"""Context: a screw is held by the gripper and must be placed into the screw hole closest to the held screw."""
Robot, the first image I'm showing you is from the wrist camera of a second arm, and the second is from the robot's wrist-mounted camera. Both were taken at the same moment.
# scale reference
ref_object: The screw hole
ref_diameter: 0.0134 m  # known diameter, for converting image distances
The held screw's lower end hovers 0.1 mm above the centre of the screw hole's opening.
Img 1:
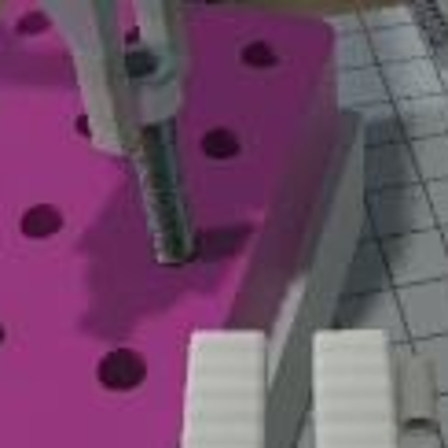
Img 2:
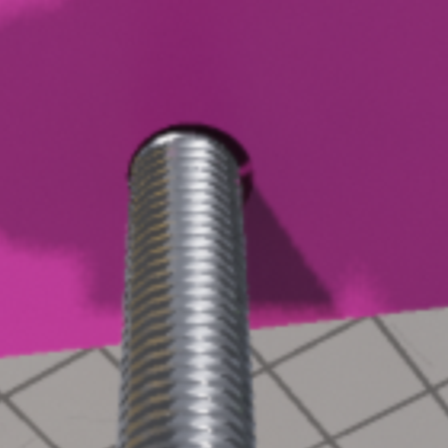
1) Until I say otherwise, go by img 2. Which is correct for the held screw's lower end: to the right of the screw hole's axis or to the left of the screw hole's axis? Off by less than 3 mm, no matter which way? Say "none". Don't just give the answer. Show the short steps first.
Tip at (185, 178), screw hole at (190, 178)
Gap along the axis ≈ 0.1 mm
Pushed straight in, it lands at (185, 177)
Its miss has a component of 5.3 px to the left
Scale that way ≈ 9.48 px/mm
Offset = 5.3 / 9.48 = 0.6 mm
So: none

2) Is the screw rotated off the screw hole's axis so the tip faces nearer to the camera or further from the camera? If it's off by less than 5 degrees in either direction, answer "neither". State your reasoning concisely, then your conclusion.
If it were straight, the screw would be seen about 33° from end-on
It's seen about 33° from end-on
Its rear end leans 33 - 33 = 0°
So: neither

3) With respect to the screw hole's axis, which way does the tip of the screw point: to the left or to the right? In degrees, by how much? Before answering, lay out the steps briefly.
Tip at (185, 178)
30 mm back along its center line: (185, 360)
If it were straight, that would be at (185, 360)
The difference has a component of 0.0 px to the right
At about 11.16 px/mm, that's 0.0 / 11.16 = 0.0 mm
Its rear end leans asin(0.0 / 30) = 0° that way
So: 0 degrees
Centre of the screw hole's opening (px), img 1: (175, 247)
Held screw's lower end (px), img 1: (174, 248)
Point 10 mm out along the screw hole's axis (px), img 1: (171, 223)
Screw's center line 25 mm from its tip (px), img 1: (162, 186)
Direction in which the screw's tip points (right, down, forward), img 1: [0.04, 0.66, 0.75]
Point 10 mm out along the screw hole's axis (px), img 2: (190, 232)
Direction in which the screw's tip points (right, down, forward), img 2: [-0.01, -0.63, 0.77]
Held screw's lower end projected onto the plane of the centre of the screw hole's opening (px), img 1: (174, 248)

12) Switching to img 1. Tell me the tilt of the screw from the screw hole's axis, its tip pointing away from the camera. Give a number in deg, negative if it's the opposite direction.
0
